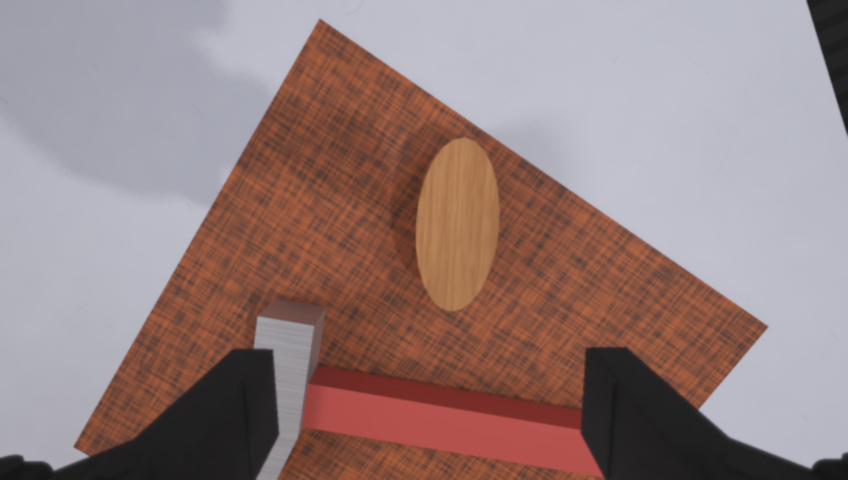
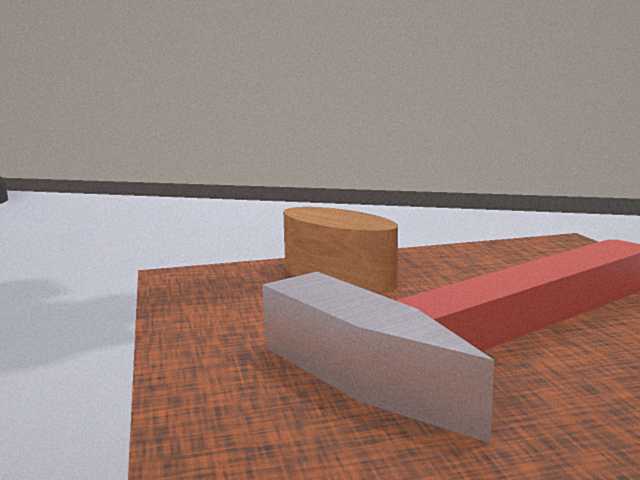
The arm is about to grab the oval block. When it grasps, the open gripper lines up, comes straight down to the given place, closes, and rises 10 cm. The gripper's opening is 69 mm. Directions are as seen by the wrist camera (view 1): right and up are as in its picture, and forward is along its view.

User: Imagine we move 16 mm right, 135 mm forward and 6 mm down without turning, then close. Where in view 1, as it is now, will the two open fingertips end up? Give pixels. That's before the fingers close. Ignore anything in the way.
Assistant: [389, 318] and [524, 317]

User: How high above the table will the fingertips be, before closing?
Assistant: 18 mm

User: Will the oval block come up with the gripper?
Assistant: No

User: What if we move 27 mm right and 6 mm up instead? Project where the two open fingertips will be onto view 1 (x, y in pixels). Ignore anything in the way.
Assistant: [394, 367] and [701, 366]

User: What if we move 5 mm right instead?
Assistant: [296, 392] and [603, 391]

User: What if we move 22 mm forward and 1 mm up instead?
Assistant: [301, 360] and [555, 359]

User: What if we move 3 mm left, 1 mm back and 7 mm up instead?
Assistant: [262, 363] and [572, 362]

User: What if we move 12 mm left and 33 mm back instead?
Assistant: [137, 458] and [576, 456]

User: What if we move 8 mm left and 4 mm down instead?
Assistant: [243, 409] and [549, 407]

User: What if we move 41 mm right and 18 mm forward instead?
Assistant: [452, 370] and [715, 369]
